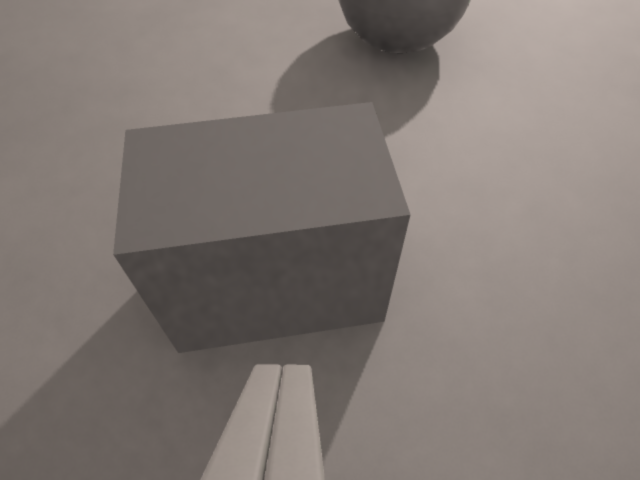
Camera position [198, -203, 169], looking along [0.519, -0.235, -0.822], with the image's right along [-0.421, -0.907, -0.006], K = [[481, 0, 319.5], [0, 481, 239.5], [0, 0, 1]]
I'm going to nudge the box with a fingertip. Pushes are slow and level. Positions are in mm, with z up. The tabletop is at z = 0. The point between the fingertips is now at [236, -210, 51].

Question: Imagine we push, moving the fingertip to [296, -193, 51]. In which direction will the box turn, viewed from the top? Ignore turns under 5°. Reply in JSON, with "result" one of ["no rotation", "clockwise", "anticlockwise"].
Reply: {"result": "clockwise"}

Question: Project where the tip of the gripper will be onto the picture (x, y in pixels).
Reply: [156, 233]

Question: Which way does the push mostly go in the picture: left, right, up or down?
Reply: up

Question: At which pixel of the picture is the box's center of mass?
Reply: [268, 235]
